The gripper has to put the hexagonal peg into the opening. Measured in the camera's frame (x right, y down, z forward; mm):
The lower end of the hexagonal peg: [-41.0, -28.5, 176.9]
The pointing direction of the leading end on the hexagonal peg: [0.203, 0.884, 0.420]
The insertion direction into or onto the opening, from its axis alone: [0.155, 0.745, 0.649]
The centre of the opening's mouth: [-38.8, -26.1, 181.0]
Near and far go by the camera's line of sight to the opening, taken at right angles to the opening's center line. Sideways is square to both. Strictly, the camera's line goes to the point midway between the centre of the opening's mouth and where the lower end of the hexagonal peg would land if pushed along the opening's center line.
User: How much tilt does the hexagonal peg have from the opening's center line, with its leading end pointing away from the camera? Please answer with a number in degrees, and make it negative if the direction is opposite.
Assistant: -16

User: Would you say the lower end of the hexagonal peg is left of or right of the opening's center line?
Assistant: Left

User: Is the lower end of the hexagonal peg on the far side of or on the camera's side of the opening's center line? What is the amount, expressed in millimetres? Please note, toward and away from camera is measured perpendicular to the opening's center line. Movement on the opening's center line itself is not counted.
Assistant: 1.0 mm to the camera's side
